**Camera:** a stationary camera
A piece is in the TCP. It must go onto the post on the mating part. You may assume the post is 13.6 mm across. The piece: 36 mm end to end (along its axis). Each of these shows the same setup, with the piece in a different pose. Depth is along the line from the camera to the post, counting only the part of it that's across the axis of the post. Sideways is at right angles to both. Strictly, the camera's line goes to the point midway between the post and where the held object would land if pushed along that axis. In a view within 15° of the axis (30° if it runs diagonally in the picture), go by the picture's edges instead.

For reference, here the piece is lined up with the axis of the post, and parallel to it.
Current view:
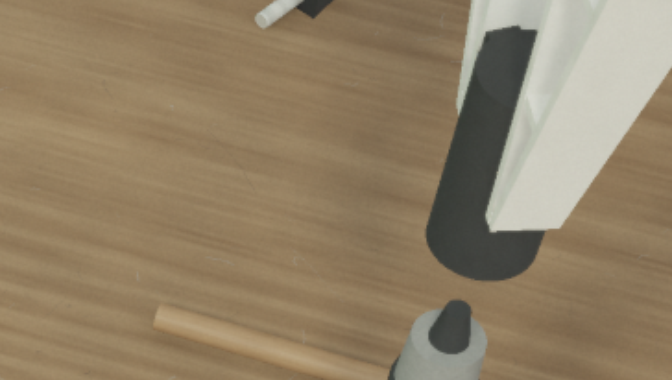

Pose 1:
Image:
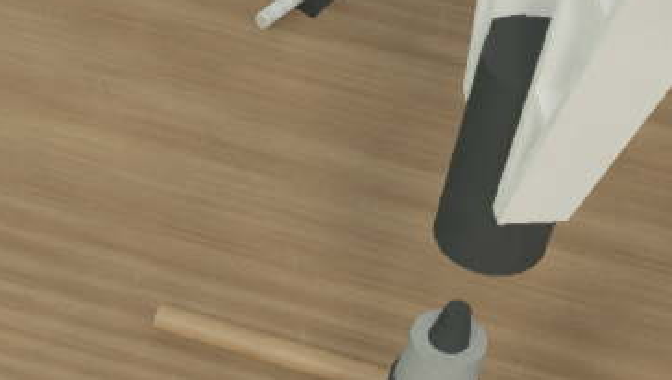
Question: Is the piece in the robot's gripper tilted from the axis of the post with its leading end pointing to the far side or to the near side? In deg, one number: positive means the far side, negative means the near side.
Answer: -2.6
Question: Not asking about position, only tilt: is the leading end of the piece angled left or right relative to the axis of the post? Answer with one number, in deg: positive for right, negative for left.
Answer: 1.0
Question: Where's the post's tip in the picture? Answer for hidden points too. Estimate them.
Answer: [458, 309]

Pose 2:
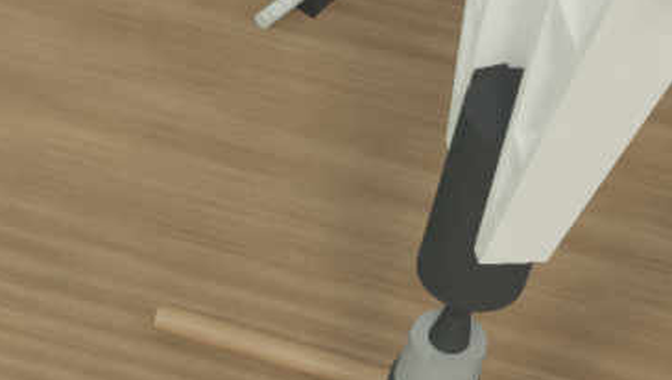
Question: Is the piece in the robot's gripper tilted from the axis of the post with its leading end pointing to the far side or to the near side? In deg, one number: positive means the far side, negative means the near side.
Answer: -0.4
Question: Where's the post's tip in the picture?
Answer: [458, 309]

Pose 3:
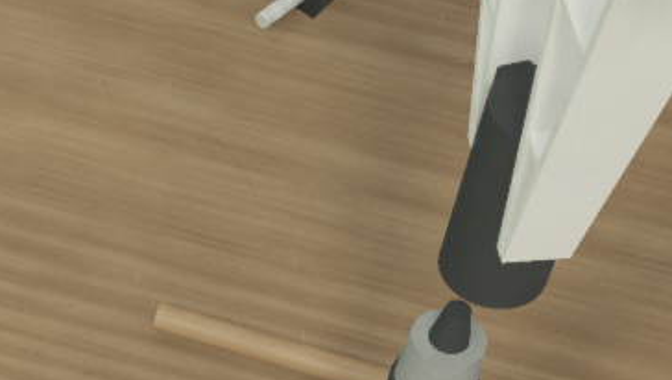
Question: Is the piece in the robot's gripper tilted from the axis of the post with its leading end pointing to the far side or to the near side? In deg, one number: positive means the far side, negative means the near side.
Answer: 0.0
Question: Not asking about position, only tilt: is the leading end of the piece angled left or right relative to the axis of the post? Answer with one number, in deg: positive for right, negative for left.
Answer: 0.0
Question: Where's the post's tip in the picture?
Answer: [458, 309]

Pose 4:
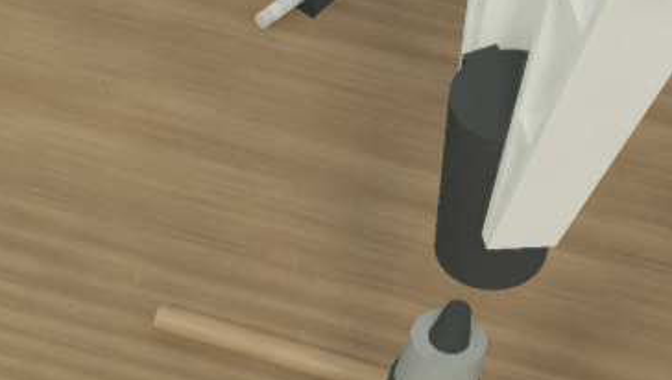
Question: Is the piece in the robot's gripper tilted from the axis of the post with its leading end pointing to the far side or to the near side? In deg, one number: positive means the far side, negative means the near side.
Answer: 6.8
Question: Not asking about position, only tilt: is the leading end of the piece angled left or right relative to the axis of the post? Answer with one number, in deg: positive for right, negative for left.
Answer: 6.3
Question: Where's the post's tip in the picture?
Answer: [458, 309]

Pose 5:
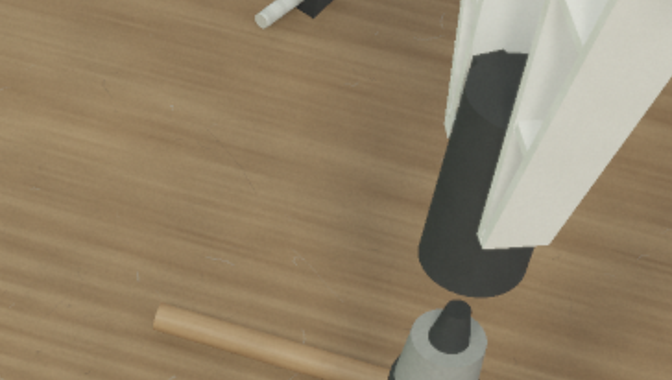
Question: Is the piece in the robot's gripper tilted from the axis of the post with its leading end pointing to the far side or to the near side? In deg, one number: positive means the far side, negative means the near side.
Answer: -1.5
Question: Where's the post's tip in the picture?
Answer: [458, 309]

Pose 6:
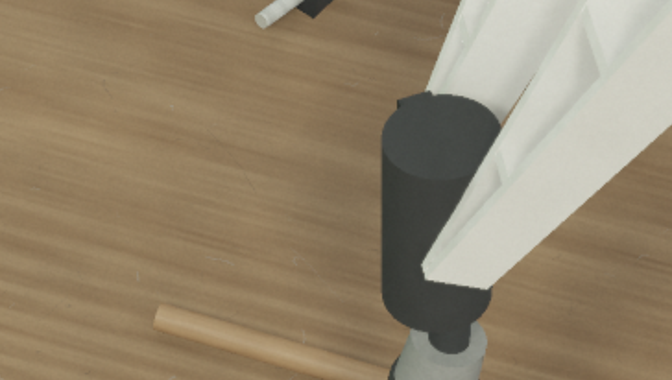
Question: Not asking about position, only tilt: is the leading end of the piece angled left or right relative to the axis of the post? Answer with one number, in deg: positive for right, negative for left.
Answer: 9.5
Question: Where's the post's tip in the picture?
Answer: [458, 309]

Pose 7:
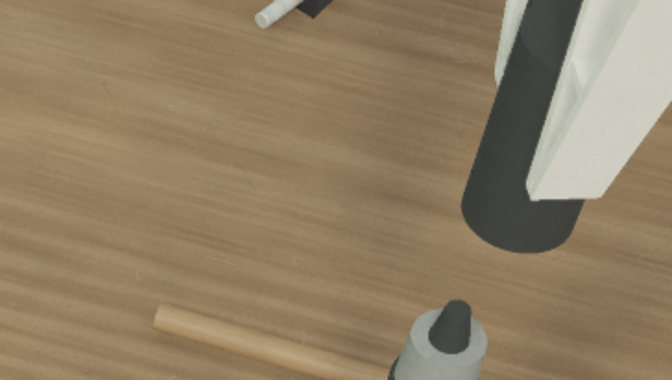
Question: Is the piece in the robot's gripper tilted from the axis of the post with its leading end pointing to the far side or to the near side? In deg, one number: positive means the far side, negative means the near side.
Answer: -1.8
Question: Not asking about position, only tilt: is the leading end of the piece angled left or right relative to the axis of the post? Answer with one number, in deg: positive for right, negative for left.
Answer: -0.7
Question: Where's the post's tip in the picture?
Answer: [458, 309]
